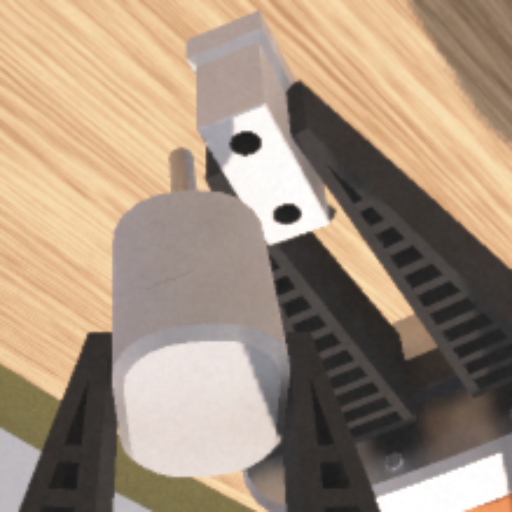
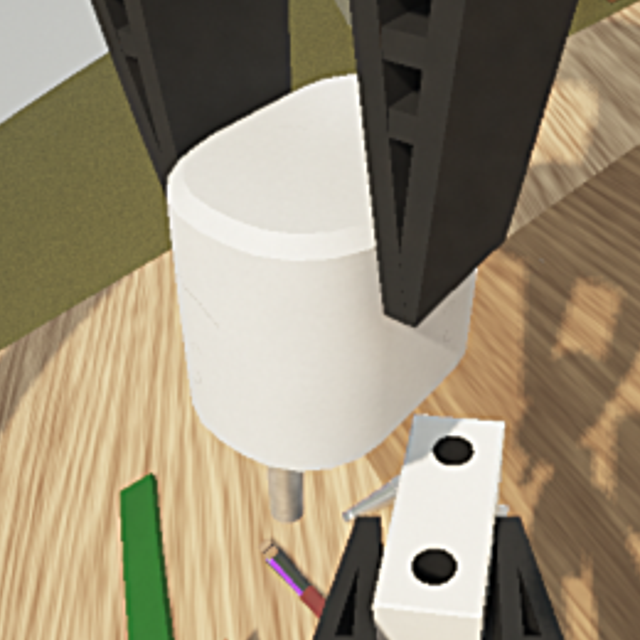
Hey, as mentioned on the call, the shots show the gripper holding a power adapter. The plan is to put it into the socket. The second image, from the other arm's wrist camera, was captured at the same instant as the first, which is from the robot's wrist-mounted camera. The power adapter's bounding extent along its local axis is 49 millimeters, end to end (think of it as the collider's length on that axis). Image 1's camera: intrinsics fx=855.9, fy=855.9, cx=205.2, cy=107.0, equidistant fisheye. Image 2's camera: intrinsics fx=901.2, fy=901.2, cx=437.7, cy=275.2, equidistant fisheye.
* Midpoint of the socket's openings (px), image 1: (267, 180)
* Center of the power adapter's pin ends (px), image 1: (182, 197)
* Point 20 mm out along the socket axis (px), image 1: (274, 260)
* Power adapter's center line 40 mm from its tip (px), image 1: (198, 368)
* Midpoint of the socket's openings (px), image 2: (444, 505)
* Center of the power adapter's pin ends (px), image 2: (333, 467)
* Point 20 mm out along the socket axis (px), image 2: (444, 398)
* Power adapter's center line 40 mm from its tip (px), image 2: (336, 217)
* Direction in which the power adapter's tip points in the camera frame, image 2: [-0.09, 0.79, 0.61]
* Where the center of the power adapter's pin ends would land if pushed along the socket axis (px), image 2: (333, 471)
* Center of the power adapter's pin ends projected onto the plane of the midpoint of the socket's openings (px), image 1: (182, 194)
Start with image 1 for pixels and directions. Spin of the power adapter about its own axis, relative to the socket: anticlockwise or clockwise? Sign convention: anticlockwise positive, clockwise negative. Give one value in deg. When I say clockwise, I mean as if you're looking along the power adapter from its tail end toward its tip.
-25
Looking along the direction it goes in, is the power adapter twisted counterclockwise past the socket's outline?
No.
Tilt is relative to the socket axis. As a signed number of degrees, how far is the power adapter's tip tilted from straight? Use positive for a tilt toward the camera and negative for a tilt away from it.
-3°
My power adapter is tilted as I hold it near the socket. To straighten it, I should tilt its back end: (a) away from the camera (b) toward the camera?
a
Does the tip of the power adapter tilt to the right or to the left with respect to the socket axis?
Left
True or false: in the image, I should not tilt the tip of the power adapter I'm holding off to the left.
True
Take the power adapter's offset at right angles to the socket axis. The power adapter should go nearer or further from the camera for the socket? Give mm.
Nearer, 2.8 mm.
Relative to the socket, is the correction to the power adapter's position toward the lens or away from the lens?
Toward the lens
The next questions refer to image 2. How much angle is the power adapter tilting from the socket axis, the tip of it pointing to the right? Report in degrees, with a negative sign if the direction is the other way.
-5
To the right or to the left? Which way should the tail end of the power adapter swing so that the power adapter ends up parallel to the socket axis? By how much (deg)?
Left, 5°
